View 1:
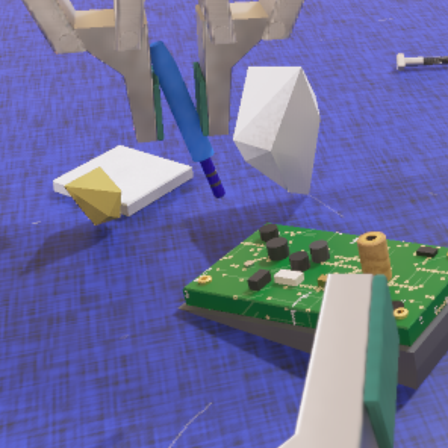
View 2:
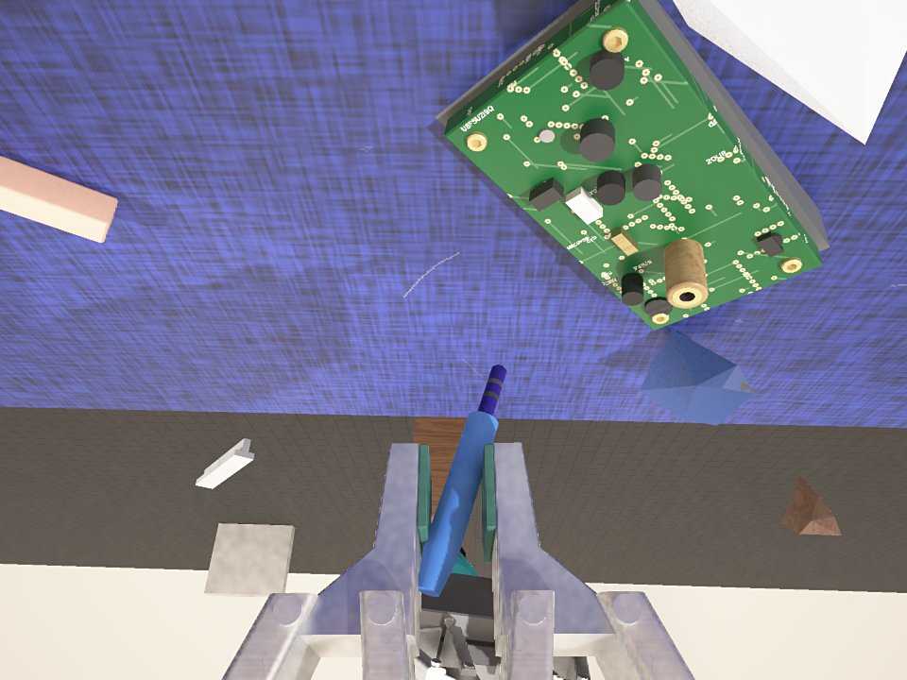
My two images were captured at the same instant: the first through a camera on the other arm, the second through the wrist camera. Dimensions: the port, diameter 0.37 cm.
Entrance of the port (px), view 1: [371, 237]
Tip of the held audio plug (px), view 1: [220, 196]
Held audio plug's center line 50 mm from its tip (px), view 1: [156, 46]
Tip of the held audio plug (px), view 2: [499, 368]
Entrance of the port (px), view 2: [687, 296]
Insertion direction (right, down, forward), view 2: [0.14, -0.80, 0.58]
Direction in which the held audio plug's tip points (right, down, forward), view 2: [0.29, -0.76, 0.58]
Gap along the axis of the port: 0.0271 m
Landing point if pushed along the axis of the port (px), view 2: [510, 278]
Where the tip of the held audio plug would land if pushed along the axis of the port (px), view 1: [238, 273]
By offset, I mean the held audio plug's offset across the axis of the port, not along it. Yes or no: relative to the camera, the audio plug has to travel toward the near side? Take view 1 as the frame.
No
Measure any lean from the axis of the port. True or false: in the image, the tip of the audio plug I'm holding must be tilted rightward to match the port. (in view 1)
False
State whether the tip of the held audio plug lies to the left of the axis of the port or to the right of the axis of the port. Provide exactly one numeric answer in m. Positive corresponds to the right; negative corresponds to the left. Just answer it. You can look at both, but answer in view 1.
-0.0427
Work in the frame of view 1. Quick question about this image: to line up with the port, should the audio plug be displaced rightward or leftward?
It should be displaced rightward.
